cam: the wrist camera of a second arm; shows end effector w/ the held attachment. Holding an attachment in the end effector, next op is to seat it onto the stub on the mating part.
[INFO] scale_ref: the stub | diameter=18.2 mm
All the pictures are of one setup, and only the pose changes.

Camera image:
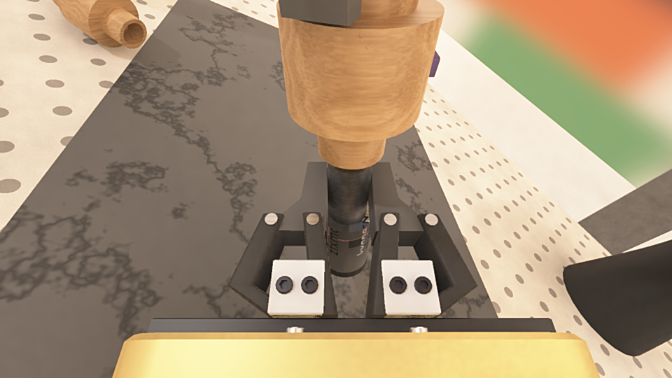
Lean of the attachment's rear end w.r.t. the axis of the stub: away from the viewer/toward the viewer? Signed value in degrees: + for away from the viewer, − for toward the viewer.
0
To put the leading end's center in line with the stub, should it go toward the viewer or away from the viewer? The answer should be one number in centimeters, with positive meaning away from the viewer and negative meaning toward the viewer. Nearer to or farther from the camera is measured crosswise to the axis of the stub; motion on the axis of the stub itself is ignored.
0.00
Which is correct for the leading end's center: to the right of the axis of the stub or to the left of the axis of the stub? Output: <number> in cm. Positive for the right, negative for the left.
0.00
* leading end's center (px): (350, 148)

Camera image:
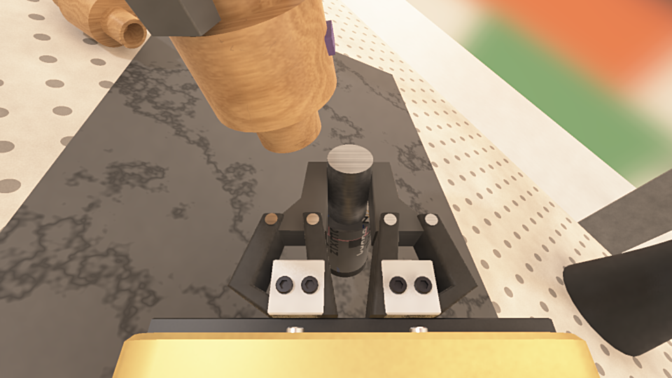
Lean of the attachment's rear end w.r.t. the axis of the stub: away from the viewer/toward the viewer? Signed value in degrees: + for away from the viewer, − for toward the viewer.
-6
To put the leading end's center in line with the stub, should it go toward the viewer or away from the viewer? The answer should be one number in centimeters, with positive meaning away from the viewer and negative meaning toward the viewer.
-1.11
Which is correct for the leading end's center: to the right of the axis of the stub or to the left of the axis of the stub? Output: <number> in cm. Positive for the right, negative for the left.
-2.34
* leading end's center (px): (290, 131)

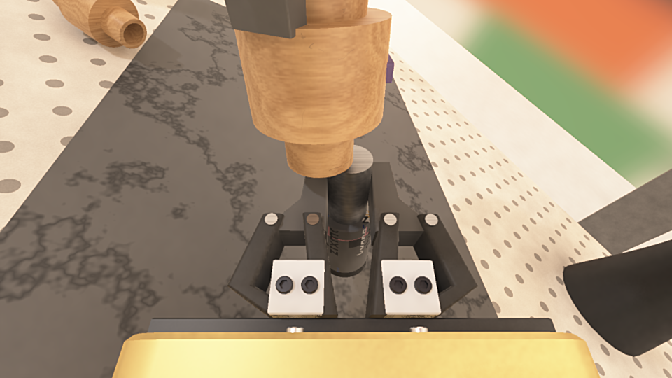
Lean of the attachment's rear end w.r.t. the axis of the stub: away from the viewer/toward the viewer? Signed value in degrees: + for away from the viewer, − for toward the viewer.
7
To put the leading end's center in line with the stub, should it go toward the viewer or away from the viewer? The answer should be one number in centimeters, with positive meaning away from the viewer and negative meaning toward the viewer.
0.28
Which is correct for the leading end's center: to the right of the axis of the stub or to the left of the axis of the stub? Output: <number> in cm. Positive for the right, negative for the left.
-1.17
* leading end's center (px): (320, 159)

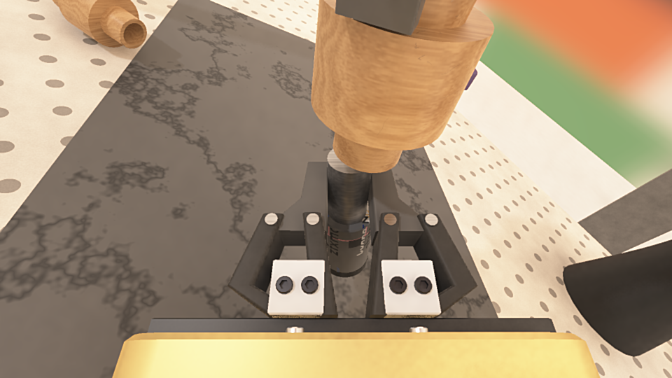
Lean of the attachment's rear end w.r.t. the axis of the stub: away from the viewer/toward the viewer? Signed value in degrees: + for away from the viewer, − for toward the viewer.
-3
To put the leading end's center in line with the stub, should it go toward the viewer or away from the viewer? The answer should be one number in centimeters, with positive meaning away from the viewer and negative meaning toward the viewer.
0.18
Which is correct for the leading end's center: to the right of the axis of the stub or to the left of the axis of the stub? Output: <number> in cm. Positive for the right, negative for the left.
0.58
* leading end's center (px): (366, 149)

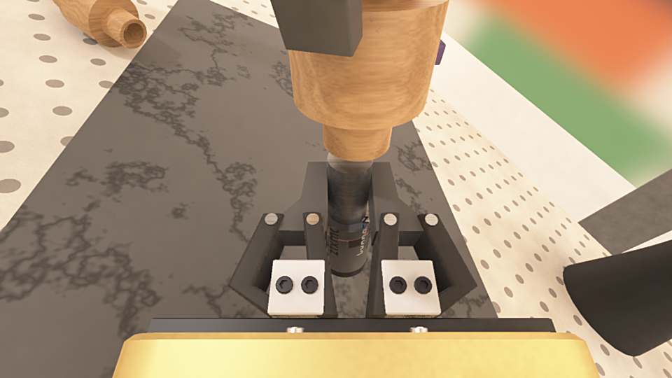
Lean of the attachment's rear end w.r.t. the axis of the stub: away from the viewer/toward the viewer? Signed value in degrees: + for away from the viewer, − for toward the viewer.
2
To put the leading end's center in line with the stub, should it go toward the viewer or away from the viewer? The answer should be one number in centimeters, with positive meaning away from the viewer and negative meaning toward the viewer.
-0.17
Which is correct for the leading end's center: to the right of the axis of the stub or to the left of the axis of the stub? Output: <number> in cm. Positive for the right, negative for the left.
0.19
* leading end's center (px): (356, 141)

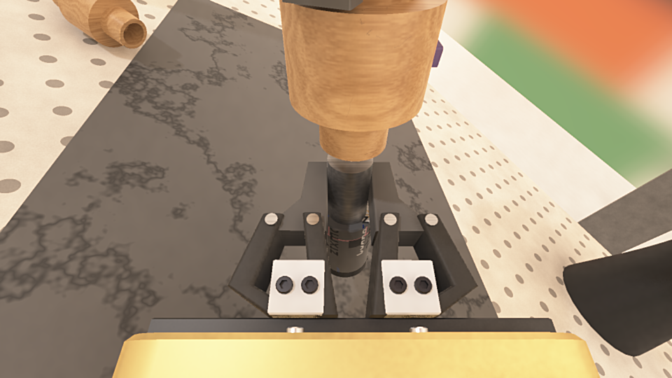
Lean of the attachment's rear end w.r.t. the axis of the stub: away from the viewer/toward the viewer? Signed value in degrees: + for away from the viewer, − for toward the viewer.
0
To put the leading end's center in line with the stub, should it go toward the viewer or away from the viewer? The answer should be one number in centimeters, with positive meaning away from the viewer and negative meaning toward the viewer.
-0.16
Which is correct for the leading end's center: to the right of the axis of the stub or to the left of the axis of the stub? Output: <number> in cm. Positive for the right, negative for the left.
0.05
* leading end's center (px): (352, 140)

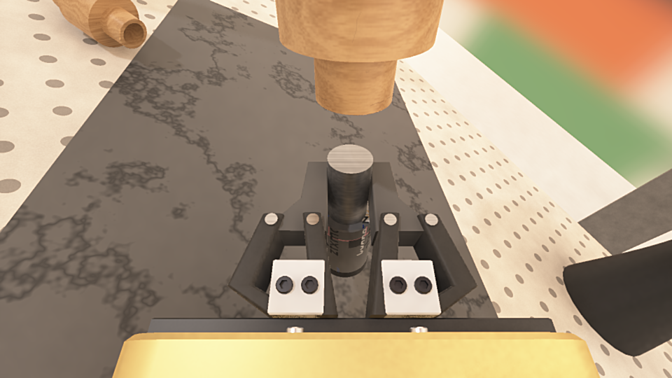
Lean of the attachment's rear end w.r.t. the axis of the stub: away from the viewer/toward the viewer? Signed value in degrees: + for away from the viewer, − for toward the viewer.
2
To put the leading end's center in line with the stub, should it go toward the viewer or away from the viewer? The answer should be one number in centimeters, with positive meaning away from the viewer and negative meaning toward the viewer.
-0.01
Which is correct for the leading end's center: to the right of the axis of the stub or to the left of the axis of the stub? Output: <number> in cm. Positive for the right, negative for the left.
-0.01
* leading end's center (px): (353, 97)

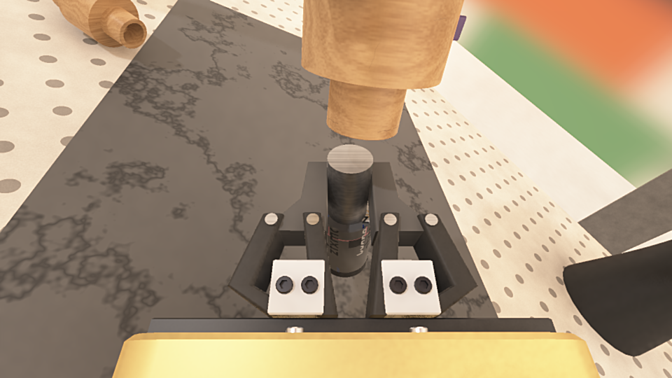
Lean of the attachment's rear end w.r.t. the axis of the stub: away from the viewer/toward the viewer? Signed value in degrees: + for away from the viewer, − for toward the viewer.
12
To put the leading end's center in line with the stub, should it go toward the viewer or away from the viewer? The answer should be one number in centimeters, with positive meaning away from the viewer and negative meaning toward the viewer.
0.08
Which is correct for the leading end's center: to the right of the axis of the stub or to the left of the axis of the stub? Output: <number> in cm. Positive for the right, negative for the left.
0.35
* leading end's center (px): (361, 126)
